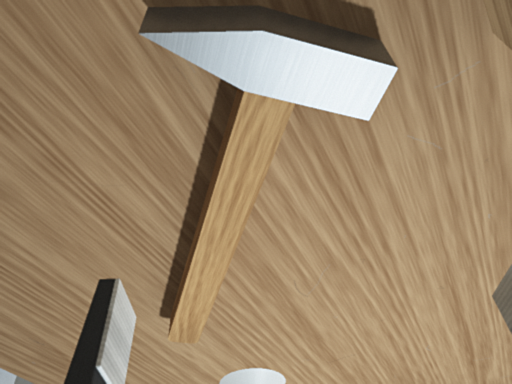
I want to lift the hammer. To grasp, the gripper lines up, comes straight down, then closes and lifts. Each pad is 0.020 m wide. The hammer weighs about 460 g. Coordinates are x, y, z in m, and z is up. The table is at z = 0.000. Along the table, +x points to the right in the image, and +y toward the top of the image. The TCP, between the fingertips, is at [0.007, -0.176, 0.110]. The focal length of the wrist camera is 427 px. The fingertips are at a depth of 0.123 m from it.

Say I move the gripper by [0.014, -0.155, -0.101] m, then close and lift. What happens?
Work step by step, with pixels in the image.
Open fingertips: [217, 295] and [369, 286]
Their height above the table: 0.010 m
Way in: a finger hits the hammer at [215, 299].
Answer: A finger hits the hammer on the way in.
